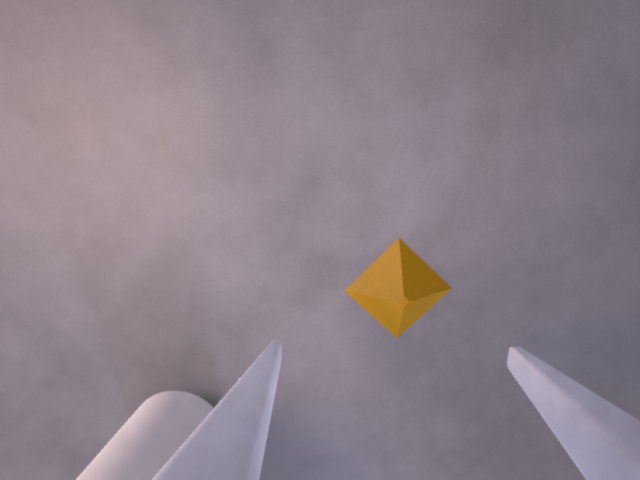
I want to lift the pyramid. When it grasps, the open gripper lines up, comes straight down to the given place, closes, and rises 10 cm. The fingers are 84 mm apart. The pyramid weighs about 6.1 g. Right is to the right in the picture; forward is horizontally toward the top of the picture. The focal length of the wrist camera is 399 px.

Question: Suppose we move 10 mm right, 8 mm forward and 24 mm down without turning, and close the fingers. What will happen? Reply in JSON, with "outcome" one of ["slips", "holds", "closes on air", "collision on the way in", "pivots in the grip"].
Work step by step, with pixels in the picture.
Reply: Open fingertips: (311, 303) and (509, 308)
Their height above the table: 20 mm
Way in: clear.
Between the pads: nothing. They close 5 mm short of it.
Answer: {"outcome": "closes on air"}

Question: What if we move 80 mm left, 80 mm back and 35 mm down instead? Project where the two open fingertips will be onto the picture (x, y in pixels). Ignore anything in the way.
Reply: (136, 453) and (300, 458)

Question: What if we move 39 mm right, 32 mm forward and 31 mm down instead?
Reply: (379, 245) and (578, 250)

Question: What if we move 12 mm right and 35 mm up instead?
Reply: (309, 412) and (603, 420)

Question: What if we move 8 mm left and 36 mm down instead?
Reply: (272, 309) and (455, 314)

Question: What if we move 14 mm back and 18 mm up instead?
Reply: (276, 413) and (527, 420)
